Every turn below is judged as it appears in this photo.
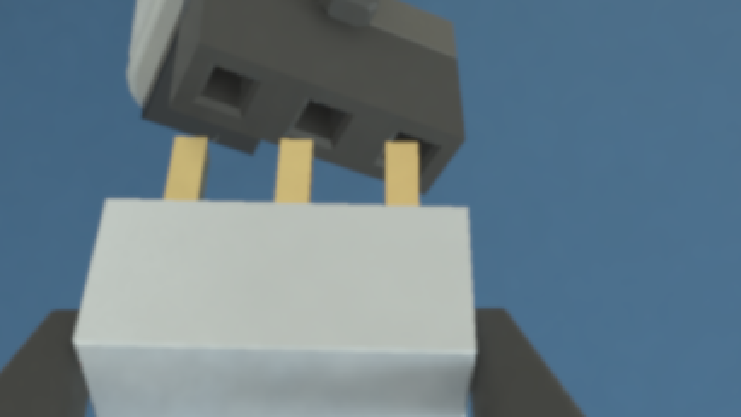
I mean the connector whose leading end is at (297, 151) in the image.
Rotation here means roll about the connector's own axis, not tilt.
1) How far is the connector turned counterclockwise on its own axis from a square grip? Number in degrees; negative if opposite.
0.0
